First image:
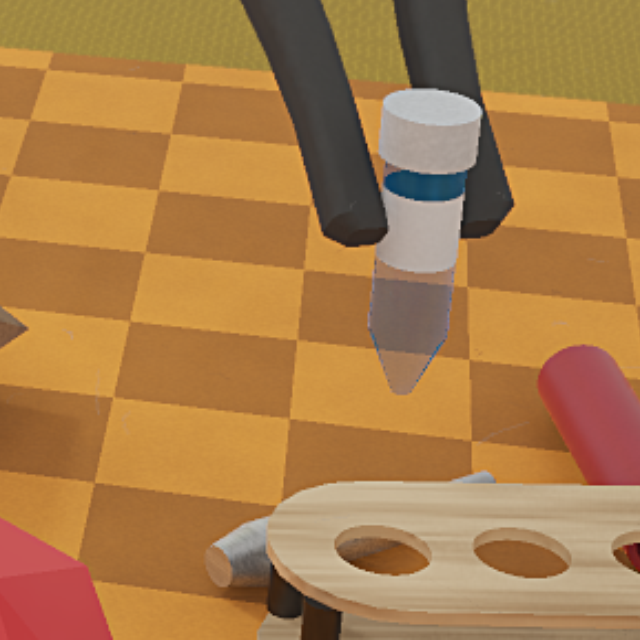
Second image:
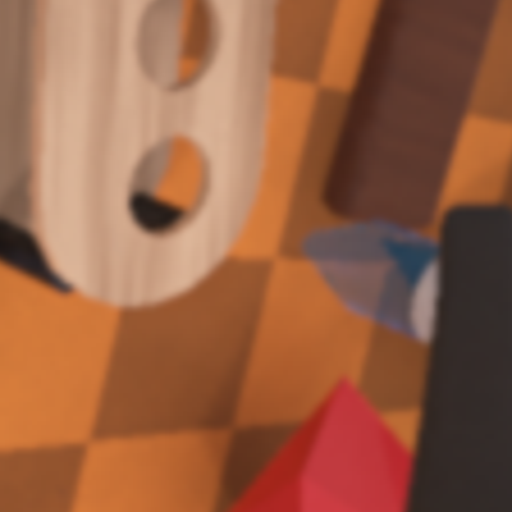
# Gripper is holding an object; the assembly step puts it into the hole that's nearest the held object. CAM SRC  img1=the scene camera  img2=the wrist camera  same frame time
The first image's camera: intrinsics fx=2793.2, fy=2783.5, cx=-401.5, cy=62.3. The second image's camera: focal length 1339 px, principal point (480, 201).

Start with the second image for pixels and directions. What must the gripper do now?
It's lined up and straight, so slide it straight in.
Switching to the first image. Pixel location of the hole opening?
(382, 549)
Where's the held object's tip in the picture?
(400, 391)
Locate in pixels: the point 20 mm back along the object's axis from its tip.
(416, 252)
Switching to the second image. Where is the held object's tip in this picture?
(310, 242)
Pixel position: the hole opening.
(170, 186)
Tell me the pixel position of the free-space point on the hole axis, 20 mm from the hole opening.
(285, 232)
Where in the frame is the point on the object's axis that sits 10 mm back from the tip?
(376, 269)
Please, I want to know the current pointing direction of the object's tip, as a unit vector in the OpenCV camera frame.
[-0.77, -0.26, 0.58]
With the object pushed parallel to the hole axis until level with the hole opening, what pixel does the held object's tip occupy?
(170, 186)
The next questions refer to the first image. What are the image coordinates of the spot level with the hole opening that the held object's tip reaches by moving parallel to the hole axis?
(382, 549)
